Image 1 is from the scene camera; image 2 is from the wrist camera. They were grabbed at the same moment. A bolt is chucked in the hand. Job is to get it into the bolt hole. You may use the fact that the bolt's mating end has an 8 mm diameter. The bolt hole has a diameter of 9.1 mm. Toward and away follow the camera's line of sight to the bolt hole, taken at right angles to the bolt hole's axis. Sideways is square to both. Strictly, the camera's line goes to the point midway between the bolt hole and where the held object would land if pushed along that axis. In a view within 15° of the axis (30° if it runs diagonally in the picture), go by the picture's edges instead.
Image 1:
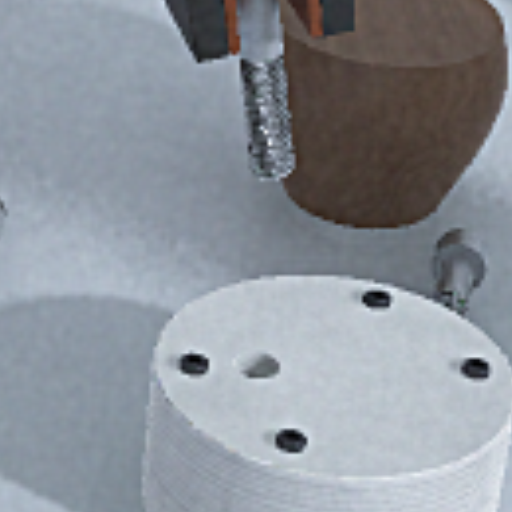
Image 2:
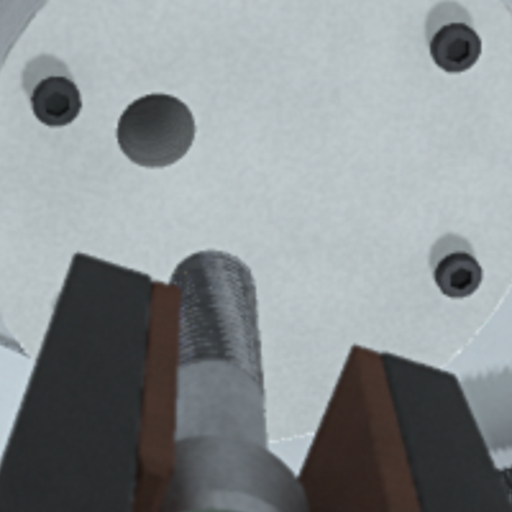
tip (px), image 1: (272, 168)
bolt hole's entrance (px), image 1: (256, 365)
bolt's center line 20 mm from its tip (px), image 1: (262, 70)
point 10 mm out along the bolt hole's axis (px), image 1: (261, 320)
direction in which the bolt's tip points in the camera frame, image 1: [0.09, 0.80, 0.60]
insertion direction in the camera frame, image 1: [-0.09, 0.82, 0.57]
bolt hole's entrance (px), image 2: (156, 131)
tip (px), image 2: (211, 289)
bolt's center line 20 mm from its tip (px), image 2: (212, 386)
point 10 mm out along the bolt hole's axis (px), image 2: (169, 162)
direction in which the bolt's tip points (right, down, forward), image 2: [0.07, -0.32, 0.94]
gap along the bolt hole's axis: 0.0424 m
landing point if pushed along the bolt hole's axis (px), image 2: (146, 128)
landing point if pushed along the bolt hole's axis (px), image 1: (250, 365)

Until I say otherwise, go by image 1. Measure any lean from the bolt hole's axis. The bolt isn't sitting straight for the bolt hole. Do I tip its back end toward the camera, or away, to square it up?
Away

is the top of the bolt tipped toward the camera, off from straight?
yes

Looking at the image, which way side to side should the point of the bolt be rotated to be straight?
Left

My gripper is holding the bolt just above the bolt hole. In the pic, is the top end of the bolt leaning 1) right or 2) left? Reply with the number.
2
